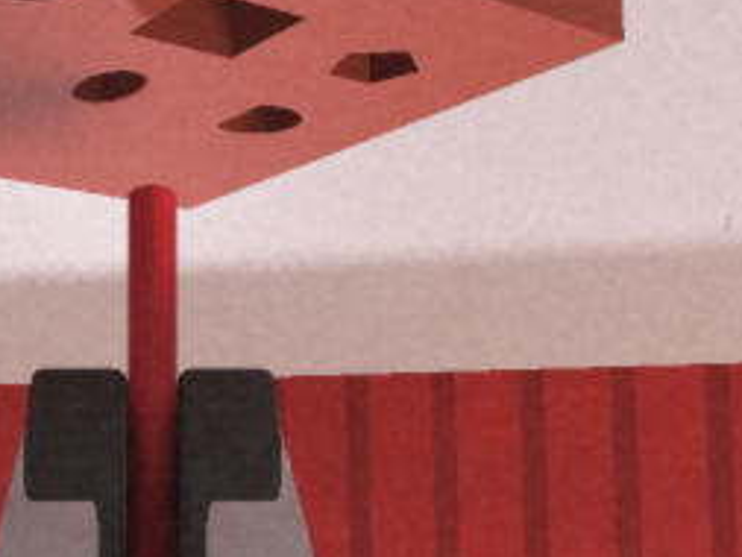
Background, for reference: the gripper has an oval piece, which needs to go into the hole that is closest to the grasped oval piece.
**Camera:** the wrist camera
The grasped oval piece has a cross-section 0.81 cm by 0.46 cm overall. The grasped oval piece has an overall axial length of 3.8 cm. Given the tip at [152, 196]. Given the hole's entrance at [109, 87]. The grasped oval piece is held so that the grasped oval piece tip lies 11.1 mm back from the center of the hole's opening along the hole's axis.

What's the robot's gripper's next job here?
Twist the oval piece 33° clockwise, as seen from its rear end. Shift the oval piece 4.0 mm left and 2.3 mm farther from the camera. Then slide it straight in.

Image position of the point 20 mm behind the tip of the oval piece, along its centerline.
[152, 414]

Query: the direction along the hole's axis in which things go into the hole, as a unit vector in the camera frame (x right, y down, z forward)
[0.00, -0.99, 0.11]

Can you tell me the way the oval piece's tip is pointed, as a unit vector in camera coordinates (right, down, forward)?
[0.00, -0.99, 0.11]

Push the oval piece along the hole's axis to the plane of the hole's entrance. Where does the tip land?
[152, 79]

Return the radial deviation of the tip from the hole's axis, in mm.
4.6
